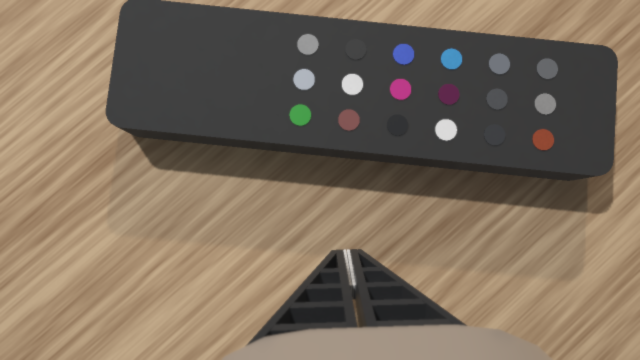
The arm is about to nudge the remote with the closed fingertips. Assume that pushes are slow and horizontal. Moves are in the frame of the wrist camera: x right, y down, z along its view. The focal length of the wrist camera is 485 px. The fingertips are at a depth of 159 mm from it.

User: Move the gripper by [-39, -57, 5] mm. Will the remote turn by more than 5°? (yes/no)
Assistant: yes

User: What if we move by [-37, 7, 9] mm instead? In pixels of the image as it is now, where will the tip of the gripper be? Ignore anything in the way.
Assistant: [238, 271]

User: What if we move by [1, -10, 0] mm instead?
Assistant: [350, 224]

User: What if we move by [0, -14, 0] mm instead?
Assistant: [346, 213]

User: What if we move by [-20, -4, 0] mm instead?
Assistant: [285, 244]

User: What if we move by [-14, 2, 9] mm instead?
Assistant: [305, 259]
